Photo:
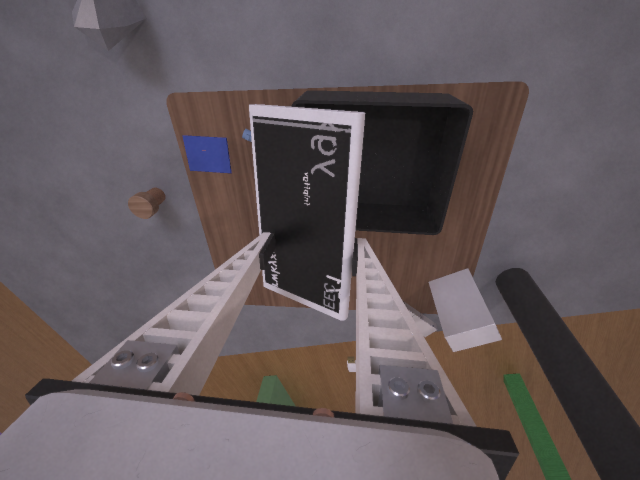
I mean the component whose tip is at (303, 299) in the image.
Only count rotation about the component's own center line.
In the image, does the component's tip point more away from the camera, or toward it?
Away
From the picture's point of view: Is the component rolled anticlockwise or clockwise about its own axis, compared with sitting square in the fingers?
Clockwise
